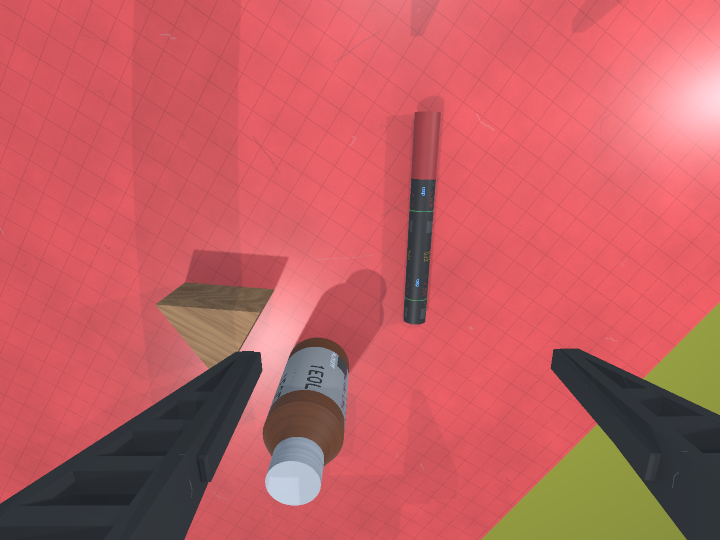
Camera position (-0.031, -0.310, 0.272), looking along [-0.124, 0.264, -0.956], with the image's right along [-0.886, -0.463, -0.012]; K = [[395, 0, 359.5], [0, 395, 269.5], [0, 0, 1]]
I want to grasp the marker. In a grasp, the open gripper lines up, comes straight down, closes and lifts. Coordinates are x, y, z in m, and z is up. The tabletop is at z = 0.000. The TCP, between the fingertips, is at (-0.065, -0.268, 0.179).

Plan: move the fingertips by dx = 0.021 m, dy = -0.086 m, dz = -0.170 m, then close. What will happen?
The fingers miss it, and close on air.

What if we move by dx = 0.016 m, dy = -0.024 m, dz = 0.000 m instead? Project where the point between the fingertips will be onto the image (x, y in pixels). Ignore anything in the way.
(399, 253)

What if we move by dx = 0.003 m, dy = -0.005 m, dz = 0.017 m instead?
(410, 374)
